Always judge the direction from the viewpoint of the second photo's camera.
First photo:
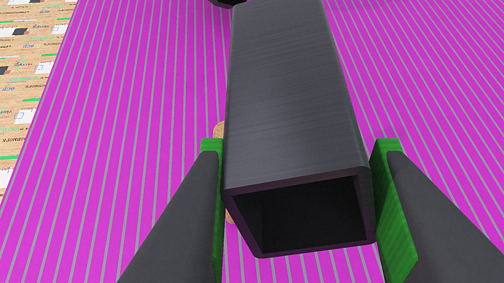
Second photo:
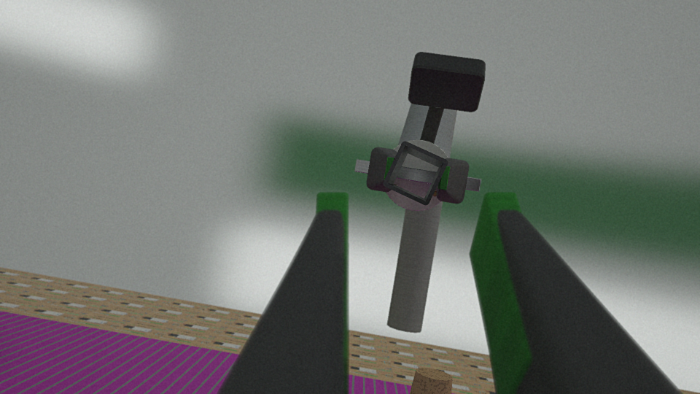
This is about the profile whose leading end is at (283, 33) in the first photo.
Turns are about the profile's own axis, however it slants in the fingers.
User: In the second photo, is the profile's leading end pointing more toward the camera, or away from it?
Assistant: toward
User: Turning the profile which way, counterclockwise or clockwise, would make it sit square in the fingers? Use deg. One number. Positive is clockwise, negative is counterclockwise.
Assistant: -16
